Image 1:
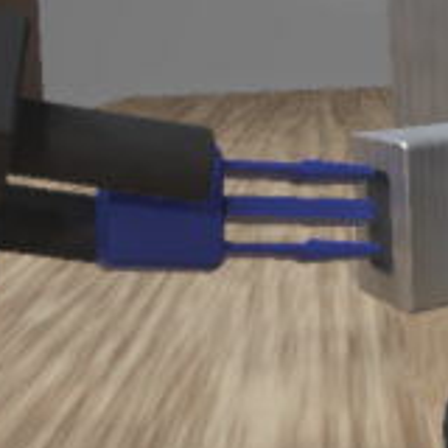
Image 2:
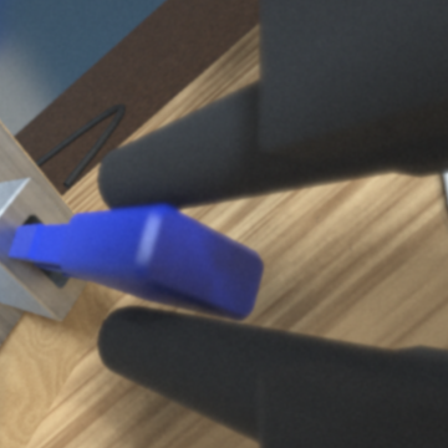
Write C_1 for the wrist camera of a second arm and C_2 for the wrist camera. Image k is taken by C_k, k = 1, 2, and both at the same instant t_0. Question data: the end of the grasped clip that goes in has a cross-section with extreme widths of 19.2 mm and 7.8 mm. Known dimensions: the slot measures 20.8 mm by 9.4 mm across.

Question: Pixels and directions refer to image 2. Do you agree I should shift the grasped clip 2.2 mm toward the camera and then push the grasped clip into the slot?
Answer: Not yet. That move goes the wrong way. Swing the grasped clip's tail end 10 degrees away from the camera, pivoting on its tip. Roll it 23 degrees clockwise, as seen from its tail end. Move the grasped clip 2.2 mm away from the camera. Then push it straight in.

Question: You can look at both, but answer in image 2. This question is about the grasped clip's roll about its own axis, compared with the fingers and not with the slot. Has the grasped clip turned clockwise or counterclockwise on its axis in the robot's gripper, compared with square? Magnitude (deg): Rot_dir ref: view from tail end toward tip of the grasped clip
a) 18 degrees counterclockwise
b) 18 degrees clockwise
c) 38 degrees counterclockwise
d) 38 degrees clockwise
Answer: b
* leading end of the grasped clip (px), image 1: x=368, y=213
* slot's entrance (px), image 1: x=379, y=222
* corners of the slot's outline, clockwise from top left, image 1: x=365, y=166, x=389, y=172, x=393, y=278, x=370, y=268
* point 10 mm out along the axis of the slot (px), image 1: x=333, y=229
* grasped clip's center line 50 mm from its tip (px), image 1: x=110, y=204
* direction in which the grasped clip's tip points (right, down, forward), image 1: [0.92, 0.07, 0.39]
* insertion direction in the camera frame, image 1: [0.88, -0.07, 0.47]
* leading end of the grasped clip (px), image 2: x=43, y=252
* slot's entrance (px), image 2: x=47, y=252
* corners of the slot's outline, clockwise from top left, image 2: x=32, y=211, x=79, y=264, x=61, y=291, x=10, y=239
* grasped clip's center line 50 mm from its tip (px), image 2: x=199, y=266
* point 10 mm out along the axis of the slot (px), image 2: x=71, y=254
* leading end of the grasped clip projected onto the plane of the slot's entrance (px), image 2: x=40, y=252
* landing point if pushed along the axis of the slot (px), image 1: x=375, y=212

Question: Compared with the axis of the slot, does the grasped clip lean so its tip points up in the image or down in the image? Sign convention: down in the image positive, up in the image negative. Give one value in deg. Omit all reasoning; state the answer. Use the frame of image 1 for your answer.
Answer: +9

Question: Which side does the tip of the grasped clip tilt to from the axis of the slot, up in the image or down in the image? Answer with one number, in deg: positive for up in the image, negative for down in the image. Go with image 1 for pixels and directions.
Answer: -9
